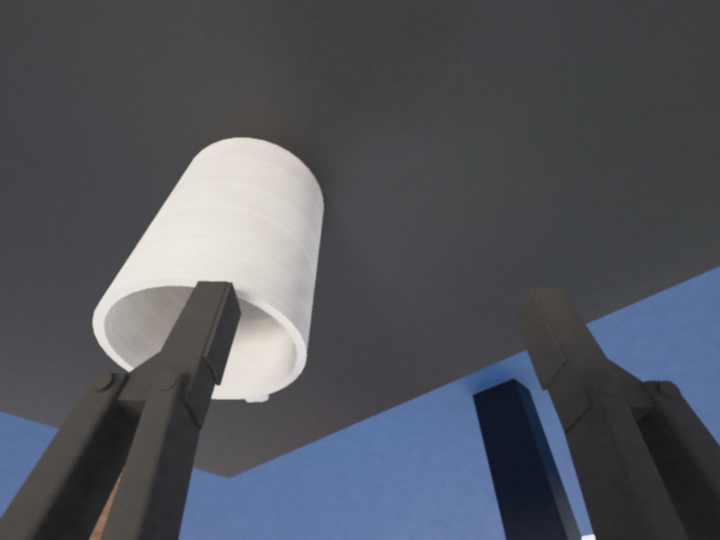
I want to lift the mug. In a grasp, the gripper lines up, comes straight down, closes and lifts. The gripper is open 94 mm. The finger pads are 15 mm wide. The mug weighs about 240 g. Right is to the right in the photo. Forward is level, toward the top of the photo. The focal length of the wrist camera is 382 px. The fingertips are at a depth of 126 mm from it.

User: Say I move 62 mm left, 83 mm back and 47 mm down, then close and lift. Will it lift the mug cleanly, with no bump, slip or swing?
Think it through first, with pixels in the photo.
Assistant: Open fingertips: (179, 335) and (345, 337)
Their height above the table: 57 mm
Way in: clear.
The fingers overlap it by 33 mm from their tips.
Width at the pads: 13 mm
Once gripped, the pads press on it head-on.
Weight: about 240 g
Center of mass: (242, 261), 49 mm horizontally from the middle of where it's gripped
The pads can hold that.
Answer: Yes.

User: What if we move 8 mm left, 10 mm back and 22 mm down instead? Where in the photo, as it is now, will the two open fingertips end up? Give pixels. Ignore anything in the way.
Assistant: (235, 273) and (476, 278)

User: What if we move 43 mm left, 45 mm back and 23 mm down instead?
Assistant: (176, 327) and (383, 330)

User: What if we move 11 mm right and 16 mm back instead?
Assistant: (278, 327) and (539, 332)

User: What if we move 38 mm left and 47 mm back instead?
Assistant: (171, 375) and (398, 378)
